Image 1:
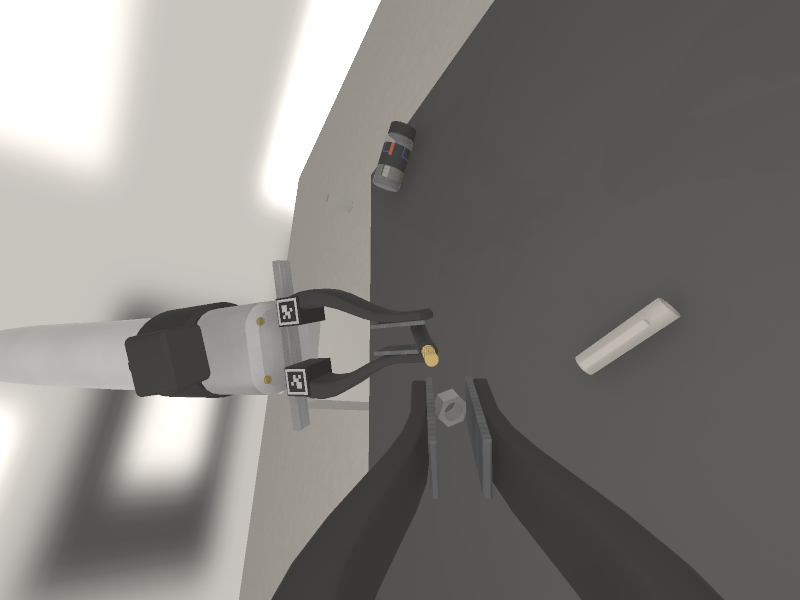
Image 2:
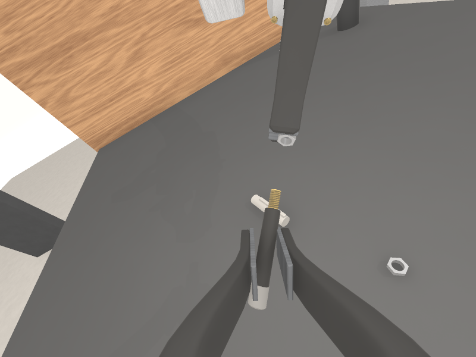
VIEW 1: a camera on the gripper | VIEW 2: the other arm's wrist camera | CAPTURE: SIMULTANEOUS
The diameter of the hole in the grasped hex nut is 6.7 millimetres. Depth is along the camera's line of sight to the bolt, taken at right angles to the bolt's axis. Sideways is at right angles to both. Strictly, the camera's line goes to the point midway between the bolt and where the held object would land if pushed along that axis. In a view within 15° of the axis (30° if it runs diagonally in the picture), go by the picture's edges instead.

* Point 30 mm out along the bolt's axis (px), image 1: (448, 399)
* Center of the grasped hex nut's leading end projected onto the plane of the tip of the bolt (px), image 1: (430, 363)
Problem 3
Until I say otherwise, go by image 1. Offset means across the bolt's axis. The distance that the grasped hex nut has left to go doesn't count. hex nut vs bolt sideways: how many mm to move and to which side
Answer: 1.2 mm, right
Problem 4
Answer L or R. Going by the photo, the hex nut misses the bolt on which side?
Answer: L
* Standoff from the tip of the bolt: 30.5 mm
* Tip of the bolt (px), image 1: (432, 360)
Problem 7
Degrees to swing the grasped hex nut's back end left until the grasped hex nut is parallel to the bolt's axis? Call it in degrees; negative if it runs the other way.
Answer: 13
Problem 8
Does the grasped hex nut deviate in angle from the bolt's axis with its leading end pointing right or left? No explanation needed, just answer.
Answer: Left
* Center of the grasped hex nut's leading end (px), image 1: (446, 403)
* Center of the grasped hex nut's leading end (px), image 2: (286, 140)
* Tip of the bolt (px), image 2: (275, 190)
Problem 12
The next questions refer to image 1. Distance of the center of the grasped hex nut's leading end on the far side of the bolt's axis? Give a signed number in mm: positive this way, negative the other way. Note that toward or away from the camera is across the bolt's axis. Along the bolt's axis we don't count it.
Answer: 0.7
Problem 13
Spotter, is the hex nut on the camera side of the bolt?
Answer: No
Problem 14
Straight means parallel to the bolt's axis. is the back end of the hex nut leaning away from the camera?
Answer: yes
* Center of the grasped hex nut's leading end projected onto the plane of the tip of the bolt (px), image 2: (278, 190)
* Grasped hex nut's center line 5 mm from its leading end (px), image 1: (453, 411)
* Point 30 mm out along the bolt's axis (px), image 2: (284, 142)
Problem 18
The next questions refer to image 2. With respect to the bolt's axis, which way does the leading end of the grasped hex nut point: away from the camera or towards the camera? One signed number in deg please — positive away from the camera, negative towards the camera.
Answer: -14
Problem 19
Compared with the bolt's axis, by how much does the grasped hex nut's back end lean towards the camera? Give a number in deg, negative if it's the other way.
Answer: -14
